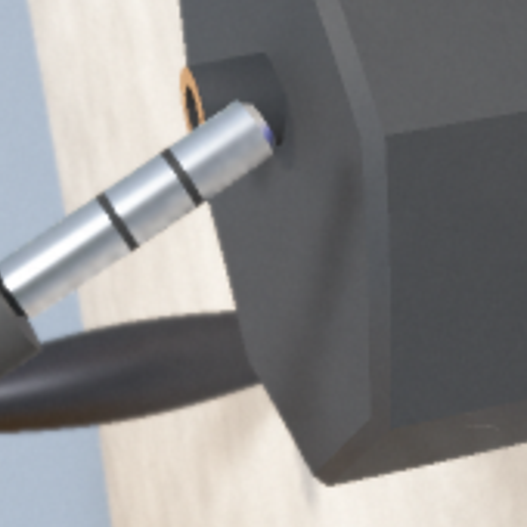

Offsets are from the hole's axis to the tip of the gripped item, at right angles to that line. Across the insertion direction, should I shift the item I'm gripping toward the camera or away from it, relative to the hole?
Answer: I should shift it away from the camera.
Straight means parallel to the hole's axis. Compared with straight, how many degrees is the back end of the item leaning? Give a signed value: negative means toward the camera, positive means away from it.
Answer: +6.8°
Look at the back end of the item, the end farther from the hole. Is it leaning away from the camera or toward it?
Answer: Away
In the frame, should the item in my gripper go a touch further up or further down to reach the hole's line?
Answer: up
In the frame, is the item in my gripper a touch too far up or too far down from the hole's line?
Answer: down
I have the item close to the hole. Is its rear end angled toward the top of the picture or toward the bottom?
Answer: Bottom
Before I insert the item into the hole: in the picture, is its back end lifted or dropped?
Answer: Dropped
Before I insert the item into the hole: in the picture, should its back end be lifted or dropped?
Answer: Lifted
